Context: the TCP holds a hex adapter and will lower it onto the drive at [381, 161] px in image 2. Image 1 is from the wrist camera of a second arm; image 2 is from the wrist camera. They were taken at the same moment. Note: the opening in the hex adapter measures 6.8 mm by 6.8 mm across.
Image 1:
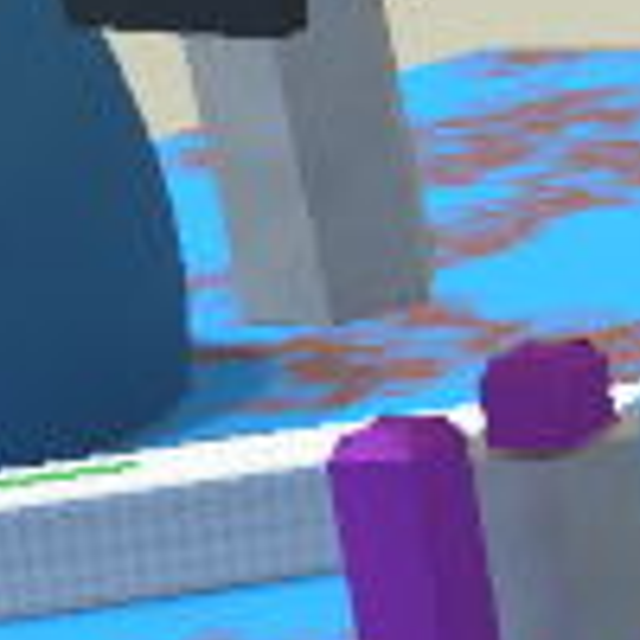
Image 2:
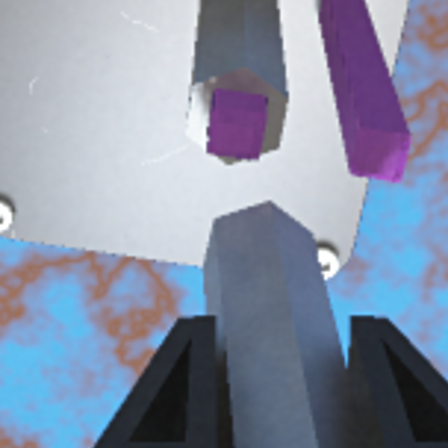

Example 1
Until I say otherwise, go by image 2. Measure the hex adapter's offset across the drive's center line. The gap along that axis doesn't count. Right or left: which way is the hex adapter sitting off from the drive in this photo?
left
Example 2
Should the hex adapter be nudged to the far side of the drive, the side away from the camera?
No
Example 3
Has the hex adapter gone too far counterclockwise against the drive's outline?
No
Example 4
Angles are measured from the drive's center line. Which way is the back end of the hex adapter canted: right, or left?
It's canted right.
